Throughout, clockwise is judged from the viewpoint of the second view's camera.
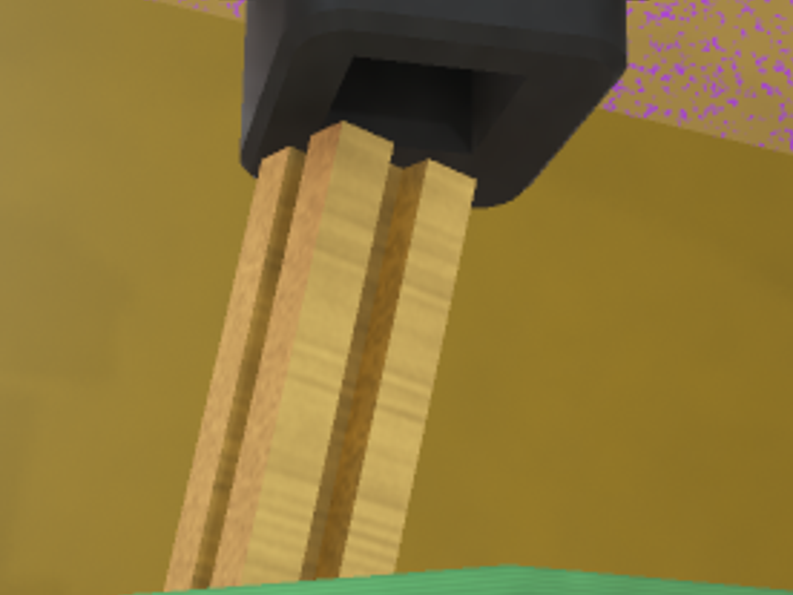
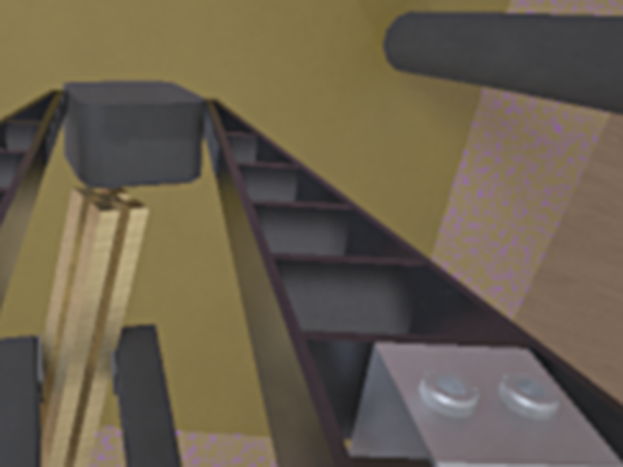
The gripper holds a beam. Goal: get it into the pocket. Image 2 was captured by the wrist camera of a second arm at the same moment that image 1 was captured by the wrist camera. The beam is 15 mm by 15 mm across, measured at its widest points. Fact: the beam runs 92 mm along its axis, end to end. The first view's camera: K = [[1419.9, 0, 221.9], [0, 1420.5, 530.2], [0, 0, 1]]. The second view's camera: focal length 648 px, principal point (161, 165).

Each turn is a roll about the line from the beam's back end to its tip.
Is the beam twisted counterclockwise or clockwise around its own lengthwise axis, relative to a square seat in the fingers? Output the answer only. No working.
counterclockwise
